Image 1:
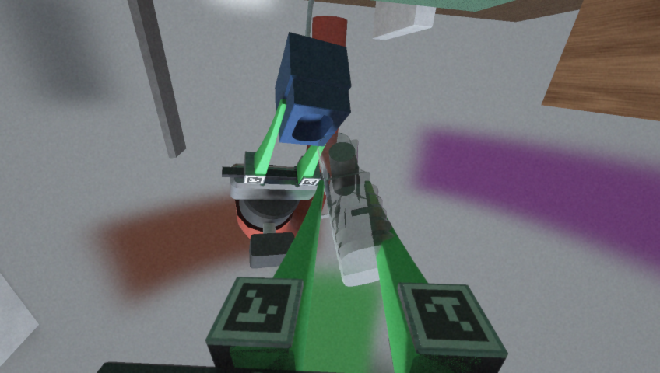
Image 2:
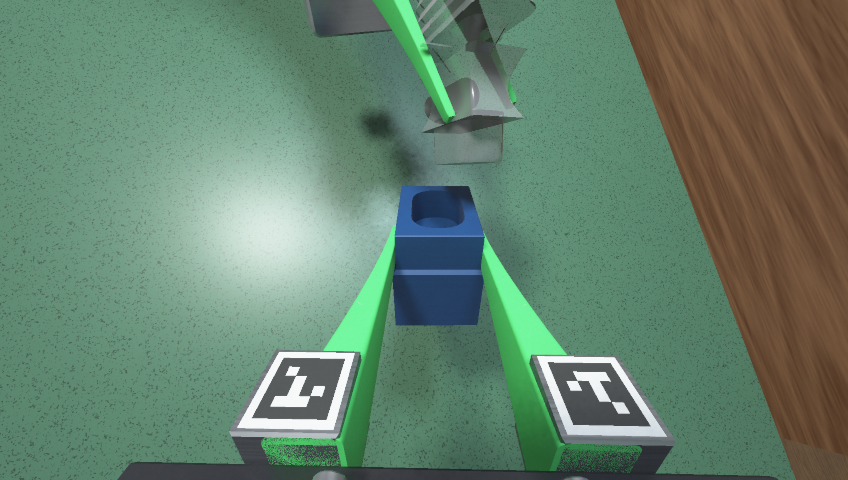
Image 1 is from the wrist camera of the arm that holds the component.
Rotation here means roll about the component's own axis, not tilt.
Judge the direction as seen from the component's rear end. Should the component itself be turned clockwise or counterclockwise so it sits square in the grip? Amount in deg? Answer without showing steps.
Clockwise, 4°

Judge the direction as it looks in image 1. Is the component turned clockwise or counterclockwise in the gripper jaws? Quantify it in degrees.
Counterclockwise, 4°
